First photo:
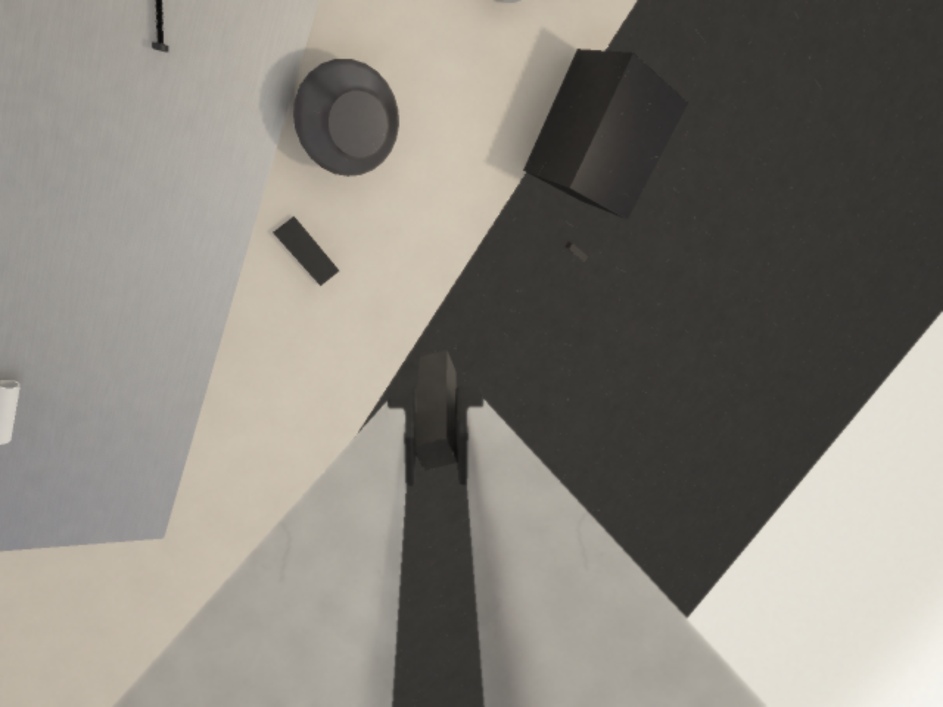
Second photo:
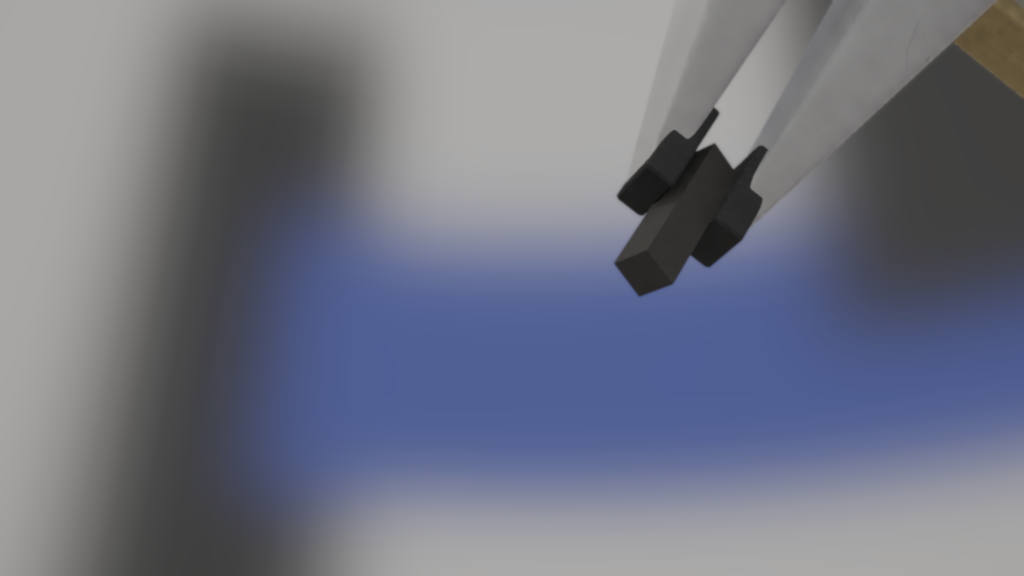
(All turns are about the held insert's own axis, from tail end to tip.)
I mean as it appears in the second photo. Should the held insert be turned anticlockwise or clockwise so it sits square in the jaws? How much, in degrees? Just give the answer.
19.1 degrees anticlockwise
